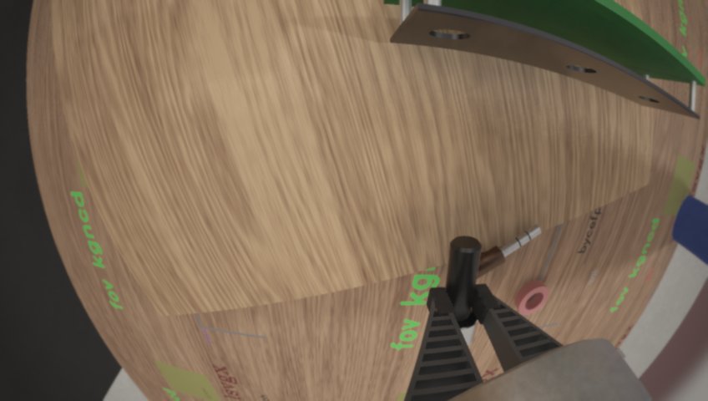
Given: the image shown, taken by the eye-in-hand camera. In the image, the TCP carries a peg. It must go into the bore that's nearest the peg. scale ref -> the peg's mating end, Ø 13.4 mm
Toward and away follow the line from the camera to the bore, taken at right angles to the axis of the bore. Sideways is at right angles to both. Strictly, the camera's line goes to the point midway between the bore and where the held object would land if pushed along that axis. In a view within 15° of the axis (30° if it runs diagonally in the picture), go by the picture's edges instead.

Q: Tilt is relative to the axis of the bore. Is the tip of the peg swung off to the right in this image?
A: No.

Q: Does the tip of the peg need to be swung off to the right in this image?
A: Yes.

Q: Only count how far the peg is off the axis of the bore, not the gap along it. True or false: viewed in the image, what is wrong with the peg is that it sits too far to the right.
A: True
